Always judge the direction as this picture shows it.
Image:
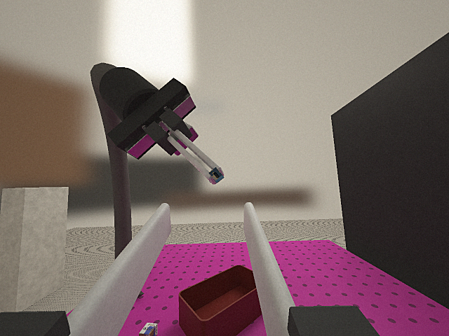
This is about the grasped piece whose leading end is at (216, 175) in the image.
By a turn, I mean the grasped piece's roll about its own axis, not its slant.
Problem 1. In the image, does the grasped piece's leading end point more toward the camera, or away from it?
toward
